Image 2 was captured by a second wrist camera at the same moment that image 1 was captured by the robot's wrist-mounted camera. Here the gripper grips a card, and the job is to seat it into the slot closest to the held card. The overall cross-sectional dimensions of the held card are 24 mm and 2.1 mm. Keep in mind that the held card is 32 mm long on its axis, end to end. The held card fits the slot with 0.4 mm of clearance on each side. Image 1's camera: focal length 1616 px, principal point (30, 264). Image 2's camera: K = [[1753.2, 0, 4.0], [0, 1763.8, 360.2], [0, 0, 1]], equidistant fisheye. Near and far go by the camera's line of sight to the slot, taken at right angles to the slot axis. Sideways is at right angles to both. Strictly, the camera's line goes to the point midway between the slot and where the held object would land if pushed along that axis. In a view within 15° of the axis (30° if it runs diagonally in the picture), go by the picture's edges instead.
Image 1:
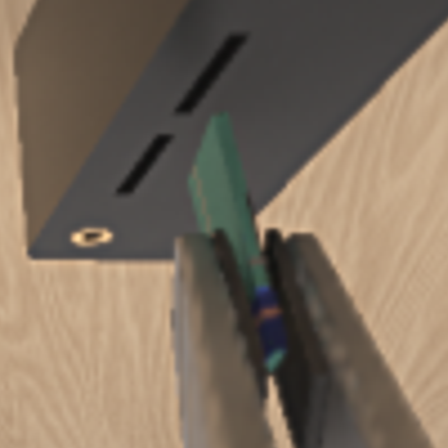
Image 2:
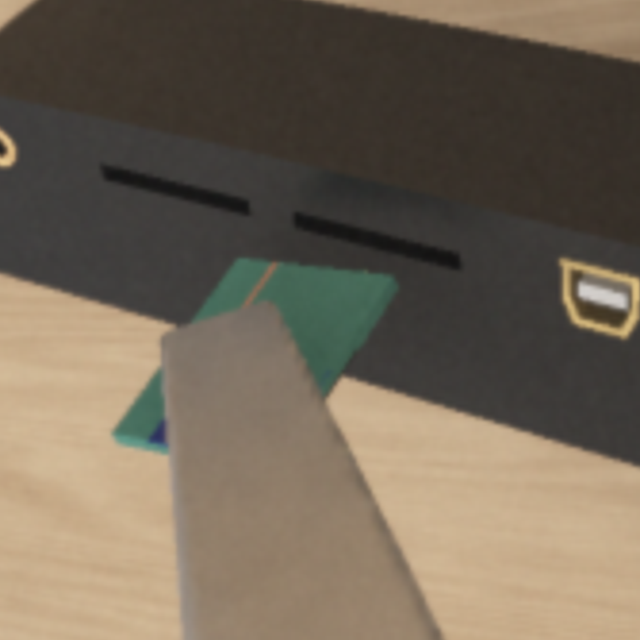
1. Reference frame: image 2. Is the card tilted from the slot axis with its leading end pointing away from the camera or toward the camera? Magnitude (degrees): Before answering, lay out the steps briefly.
Leading end at (316, 271)
10 mm back along its center line: (279, 326)
If it were straight, that would be at (277, 317)
The difference has a component of 5.7 px away from the camera
At about 5.14 px/mm, that's 5.7 / 5.14 = 1.1 mm
Its tail end leans asin(1.1 / 10) = 6° that way, so its leading end points toward the camera
Answer: toward, 6°
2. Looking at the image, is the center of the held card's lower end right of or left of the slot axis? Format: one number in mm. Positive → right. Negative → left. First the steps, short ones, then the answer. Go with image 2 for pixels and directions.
Leading end at (316, 271), slot at (375, 240)
Gap along the axis ≈ 8.6 mm
Pushed straight in, it lands at (348, 234)
Its miss has a component of 24.7 px left
Scale that way ≈ 7.71 px/mm
Offset = 24.7 / 7.71 = 3.2 mm
Answer: -3.2
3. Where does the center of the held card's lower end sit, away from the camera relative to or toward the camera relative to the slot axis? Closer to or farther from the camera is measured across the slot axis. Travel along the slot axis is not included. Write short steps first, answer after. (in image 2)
Image 2: leading end at (316, 271), slot at (375, 240)
Image 1: leading end at (206, 147), slot at (209, 76)
Let g be the gap along the axis, d the offset away from image 2's camera, and s the offset to the right in image 2
s ≈ -3.2 mm
In image 2 it looks 7.8 mm out along the axis: 0.72 g + 0.69 d + 0.01 s = 7.8
In image 1 it looks -1.4 mm across the axis (right is positive): 0.55 d + 0.83 s = -1.4
Solving: g = 8.7 mm, d = 2.3 mm
Answer: away
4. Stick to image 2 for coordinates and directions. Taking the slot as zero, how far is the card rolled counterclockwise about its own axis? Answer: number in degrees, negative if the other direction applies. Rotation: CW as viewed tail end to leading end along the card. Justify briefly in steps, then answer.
Across its leading end, its midline runs from (241, 262) to (396, 281)
Matched to the slot, that would run from (236, 250) to (400, 293)
So it's rolled about 11° counterclockwise
Answer: 11
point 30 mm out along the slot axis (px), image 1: (232, 289)
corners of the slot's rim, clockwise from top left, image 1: (229, 33), (250, 34), (190, 114), (171, 113)
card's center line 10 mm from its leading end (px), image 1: (224, 216)
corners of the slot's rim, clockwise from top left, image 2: (292, 210), (460, 253), (461, 271), (294, 228)
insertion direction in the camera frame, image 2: [0.60, -0.60, 0.54]
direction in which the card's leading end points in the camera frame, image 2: [0.56, -0.70, 0.45]
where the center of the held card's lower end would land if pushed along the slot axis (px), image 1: (200, 89)
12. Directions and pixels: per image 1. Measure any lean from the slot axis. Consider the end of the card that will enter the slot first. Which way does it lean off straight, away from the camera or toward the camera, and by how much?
Toward the camera, 3°
